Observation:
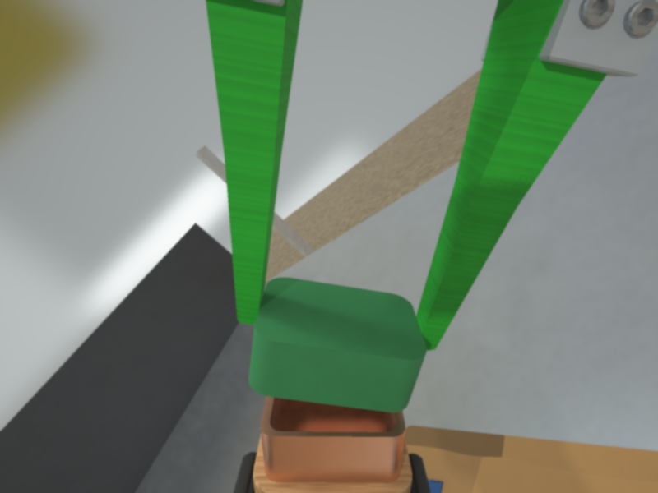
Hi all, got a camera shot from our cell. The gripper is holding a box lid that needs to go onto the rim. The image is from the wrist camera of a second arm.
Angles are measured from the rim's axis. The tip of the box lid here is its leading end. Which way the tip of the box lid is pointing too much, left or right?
It points too much to the left.

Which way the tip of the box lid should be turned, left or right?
It should be turned to the right.

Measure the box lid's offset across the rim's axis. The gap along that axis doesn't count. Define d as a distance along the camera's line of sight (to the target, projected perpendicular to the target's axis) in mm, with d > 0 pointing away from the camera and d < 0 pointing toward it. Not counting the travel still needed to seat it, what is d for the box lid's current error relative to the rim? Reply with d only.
4.3

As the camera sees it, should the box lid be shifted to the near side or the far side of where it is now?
the near side

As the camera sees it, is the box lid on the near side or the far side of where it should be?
the far side

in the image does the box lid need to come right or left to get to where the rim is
right

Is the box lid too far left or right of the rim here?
left
